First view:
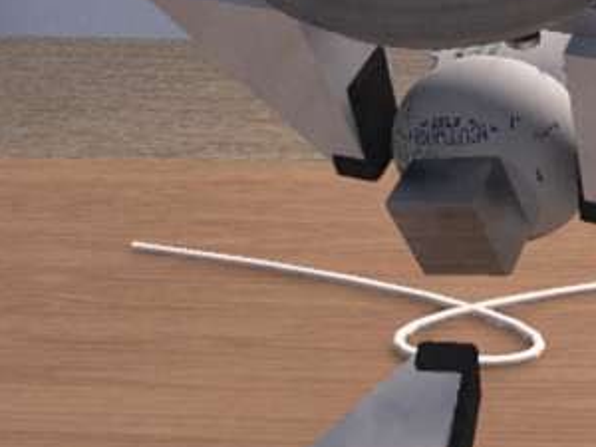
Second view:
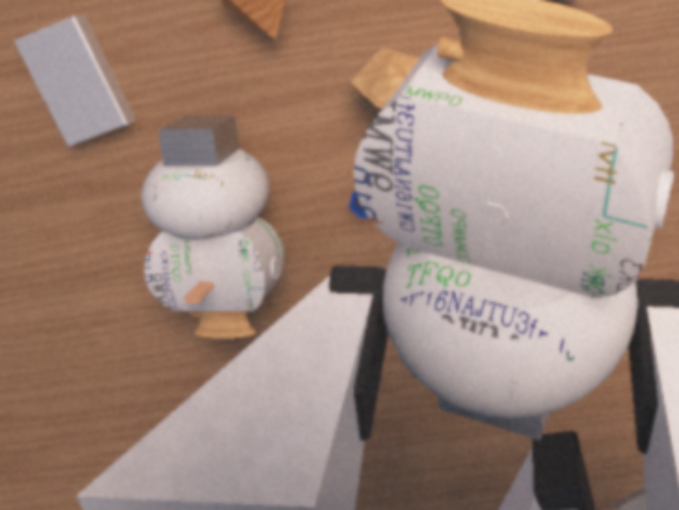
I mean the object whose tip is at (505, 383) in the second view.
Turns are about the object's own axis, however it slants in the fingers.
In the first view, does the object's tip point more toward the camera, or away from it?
toward
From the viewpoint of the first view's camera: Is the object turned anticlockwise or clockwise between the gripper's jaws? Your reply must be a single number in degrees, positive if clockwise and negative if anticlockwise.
-16.0
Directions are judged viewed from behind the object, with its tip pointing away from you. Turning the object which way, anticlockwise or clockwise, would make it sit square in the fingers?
anticlockwise
